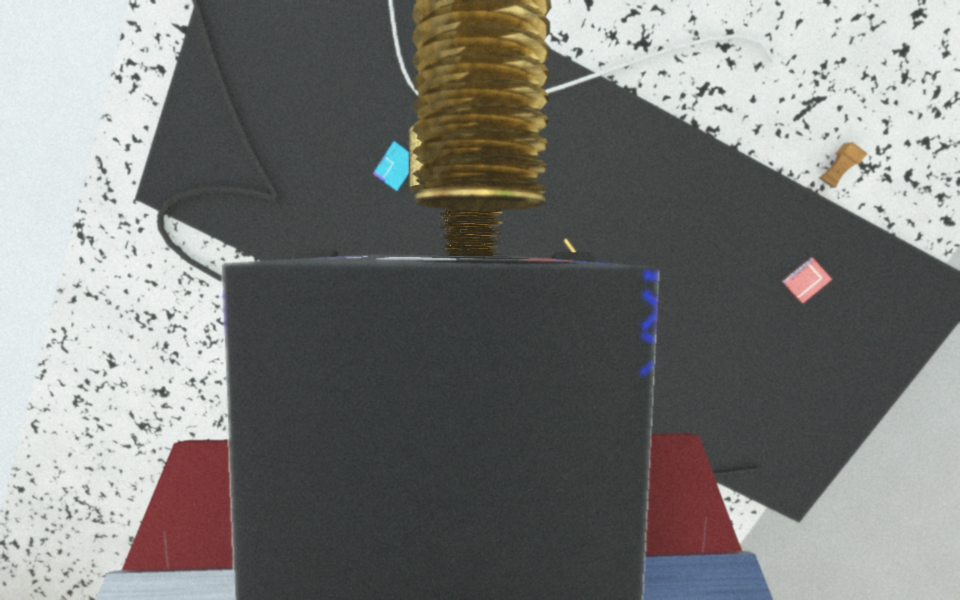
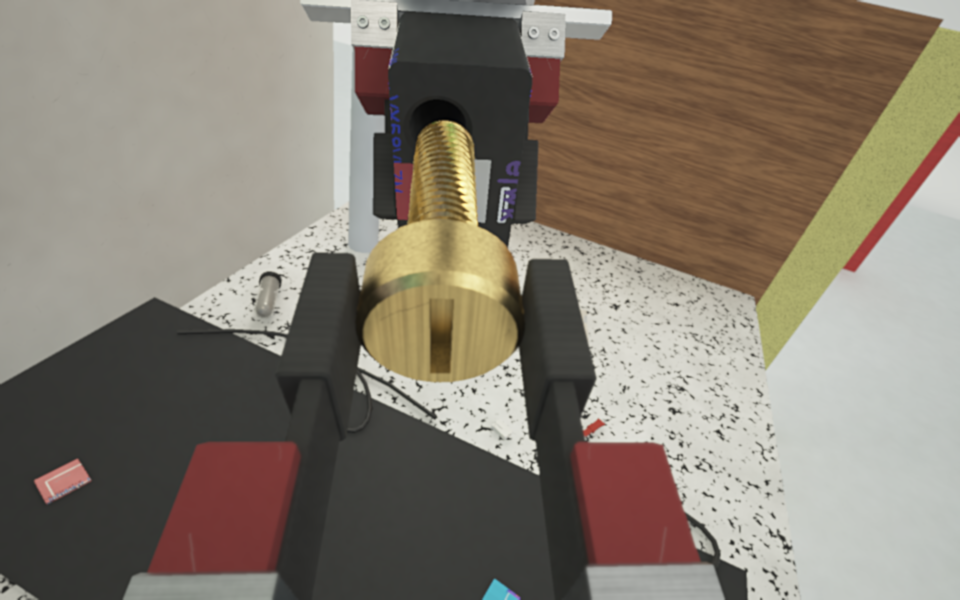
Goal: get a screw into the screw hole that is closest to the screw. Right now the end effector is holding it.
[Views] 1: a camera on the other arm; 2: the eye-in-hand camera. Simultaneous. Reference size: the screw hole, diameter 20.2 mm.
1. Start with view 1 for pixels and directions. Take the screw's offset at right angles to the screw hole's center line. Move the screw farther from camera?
No
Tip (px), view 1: (479, 205)
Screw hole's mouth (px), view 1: (496, 261)
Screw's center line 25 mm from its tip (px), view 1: (481, 28)
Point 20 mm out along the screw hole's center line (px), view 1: (498, 122)
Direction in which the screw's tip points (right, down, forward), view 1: [-0.01, 0.99, 0.10]
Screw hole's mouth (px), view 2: (438, 129)
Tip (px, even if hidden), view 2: (444, 146)
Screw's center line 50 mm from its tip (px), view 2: (442, 239)
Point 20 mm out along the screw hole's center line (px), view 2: (436, 159)
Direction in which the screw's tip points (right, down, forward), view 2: [-0.04, -0.72, 0.69]
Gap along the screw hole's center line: 8.3 mm
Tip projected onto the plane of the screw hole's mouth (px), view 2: (444, 134)
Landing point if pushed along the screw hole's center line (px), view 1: (479, 261)
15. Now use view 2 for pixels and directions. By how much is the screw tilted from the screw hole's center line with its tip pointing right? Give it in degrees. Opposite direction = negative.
0
